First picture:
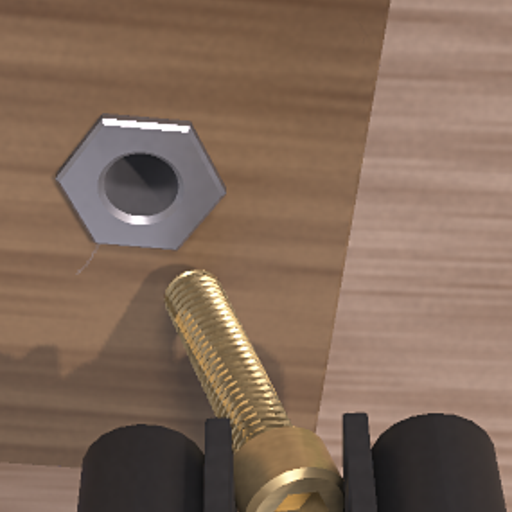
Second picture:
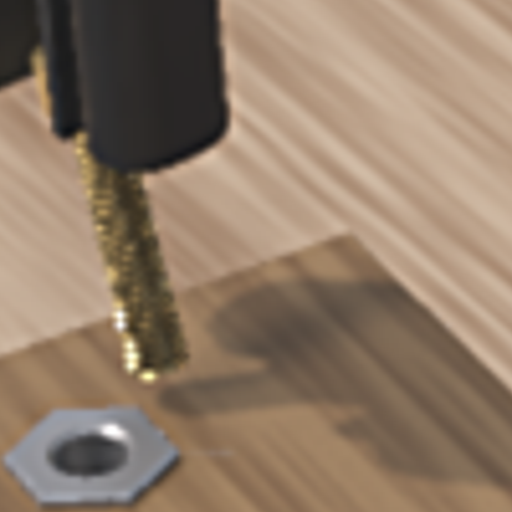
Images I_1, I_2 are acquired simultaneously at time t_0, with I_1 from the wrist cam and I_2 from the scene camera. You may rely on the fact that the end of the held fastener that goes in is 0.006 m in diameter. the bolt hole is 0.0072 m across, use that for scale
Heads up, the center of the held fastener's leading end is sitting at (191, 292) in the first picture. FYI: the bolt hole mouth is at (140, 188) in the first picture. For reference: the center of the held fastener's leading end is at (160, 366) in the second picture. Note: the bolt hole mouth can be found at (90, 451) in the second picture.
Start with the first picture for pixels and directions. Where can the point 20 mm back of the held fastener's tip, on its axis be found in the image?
(253, 419)

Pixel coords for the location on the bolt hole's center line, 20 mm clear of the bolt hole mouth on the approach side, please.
(130, 314)

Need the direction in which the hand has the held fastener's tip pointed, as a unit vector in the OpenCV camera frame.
[-0.30, -0.57, 0.76]

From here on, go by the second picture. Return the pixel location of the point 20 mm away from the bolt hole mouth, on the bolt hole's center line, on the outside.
(70, 269)

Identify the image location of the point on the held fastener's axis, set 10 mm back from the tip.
(135, 267)

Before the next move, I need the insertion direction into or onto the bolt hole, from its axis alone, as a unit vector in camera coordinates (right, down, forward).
[0.09, 0.90, 0.43]

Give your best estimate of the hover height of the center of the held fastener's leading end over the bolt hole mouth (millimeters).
2.0

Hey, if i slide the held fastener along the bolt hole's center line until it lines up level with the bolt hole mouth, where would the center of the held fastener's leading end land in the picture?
(162, 384)

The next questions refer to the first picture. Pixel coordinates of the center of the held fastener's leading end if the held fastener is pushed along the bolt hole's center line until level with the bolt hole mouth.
(192, 280)

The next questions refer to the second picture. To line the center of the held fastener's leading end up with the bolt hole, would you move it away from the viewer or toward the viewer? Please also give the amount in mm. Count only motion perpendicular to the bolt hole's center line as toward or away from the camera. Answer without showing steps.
9.5 mm toward

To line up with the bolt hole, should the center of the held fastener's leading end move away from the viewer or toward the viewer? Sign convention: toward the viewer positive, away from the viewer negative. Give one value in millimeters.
9.5

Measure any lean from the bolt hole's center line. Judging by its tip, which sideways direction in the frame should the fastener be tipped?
Left

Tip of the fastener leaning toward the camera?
Yes

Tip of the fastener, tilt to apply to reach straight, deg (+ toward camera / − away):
-15°
